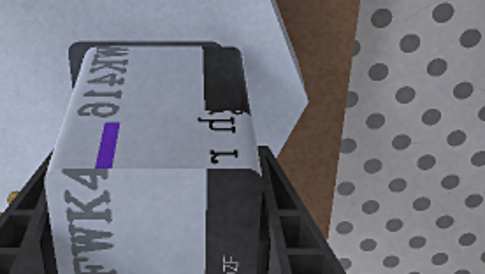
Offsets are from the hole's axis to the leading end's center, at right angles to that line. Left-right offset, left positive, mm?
-4.3 mm

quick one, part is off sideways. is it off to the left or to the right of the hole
to the right

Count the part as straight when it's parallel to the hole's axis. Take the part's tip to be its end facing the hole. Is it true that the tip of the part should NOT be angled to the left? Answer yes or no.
yes

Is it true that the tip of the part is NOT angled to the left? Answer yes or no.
no

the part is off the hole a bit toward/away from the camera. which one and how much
toward, 1.1 mm

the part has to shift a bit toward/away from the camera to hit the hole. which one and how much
away, 1.1 mm

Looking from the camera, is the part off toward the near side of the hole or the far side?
Near side
